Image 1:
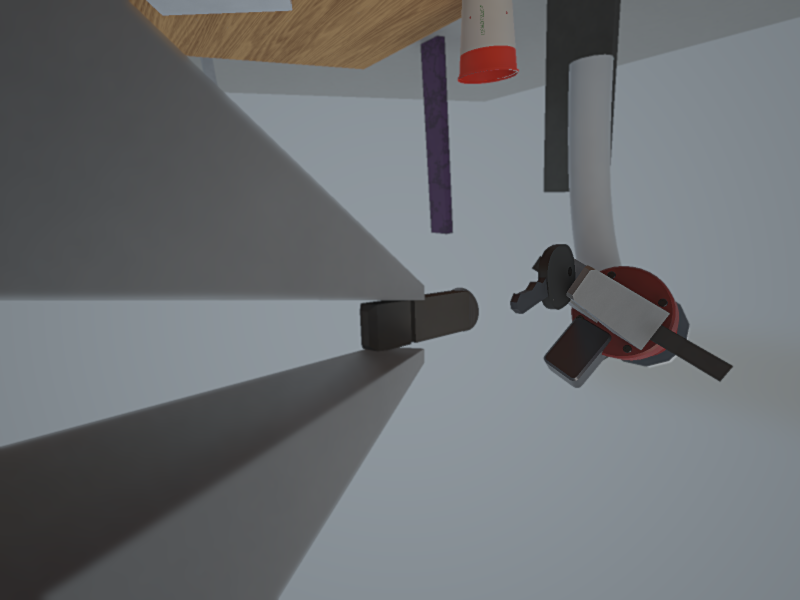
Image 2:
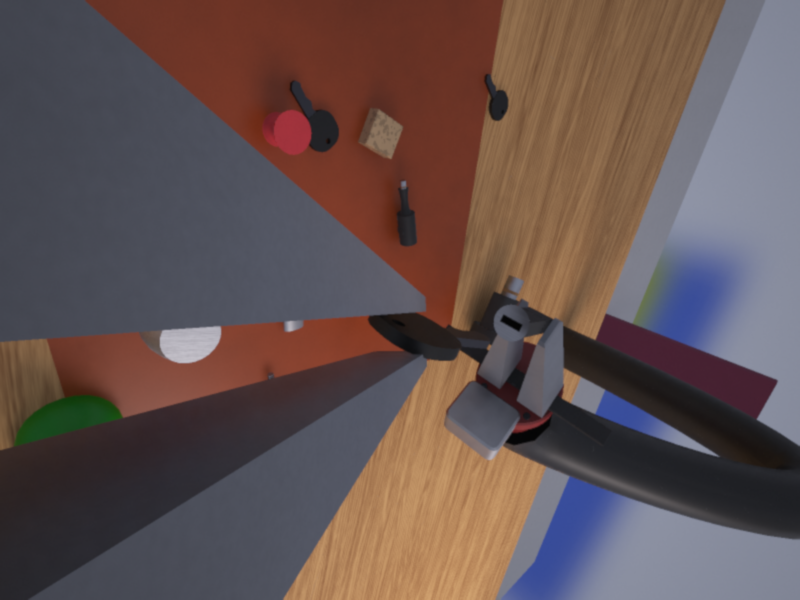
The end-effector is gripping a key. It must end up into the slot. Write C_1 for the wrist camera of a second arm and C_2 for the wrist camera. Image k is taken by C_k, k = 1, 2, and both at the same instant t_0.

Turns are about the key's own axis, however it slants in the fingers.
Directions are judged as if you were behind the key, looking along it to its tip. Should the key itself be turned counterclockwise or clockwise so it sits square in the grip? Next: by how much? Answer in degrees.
Counterclockwise, 27°

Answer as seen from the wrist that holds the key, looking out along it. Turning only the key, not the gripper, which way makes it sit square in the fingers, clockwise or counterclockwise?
Counterclockwise

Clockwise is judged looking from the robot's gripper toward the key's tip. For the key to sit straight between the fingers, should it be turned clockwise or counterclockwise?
Counterclockwise
